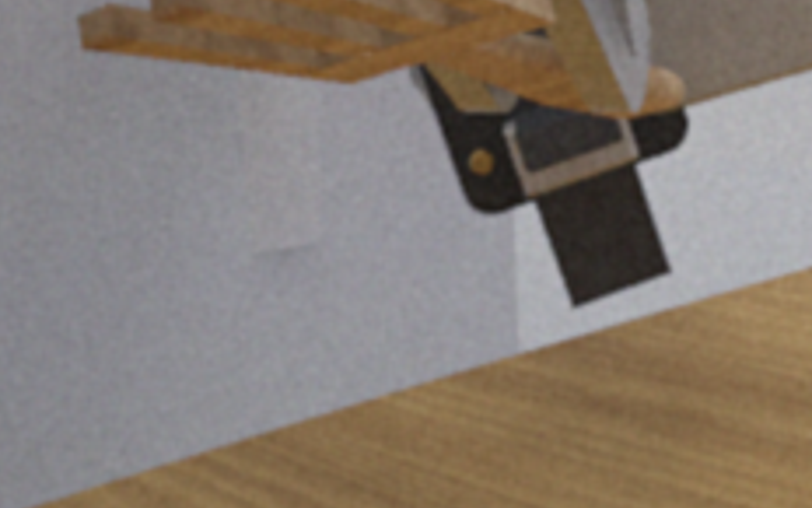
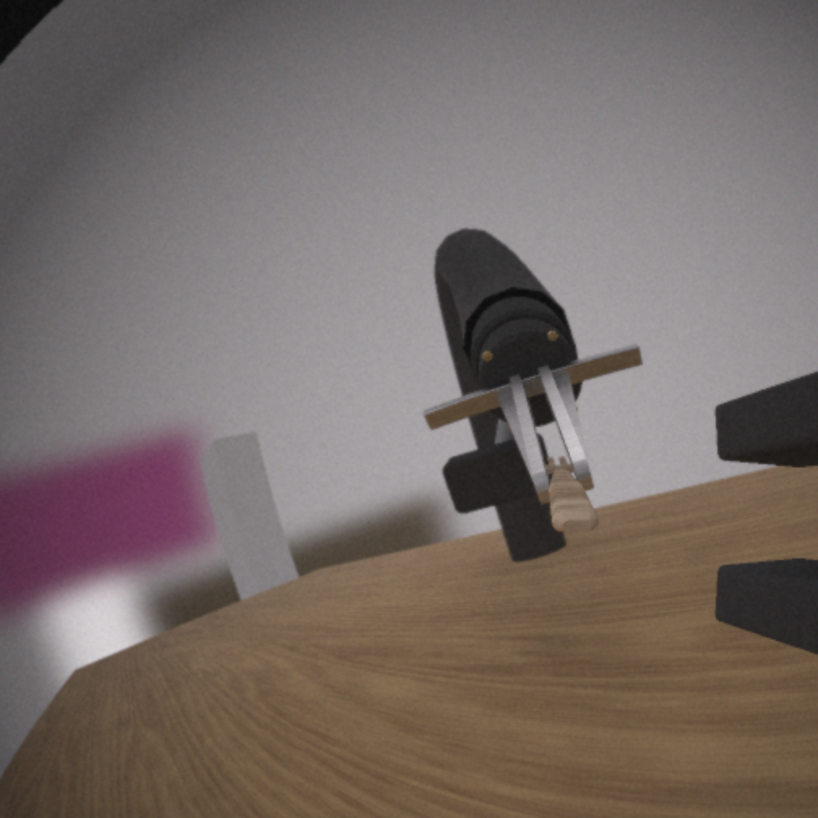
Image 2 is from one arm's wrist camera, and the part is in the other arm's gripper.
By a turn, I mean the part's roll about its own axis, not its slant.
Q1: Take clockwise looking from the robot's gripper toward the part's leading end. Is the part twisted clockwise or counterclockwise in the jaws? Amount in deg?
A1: Counterclockwise, 15 degrees
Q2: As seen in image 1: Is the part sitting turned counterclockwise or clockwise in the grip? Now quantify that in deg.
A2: Counterclockwise, 15 degrees
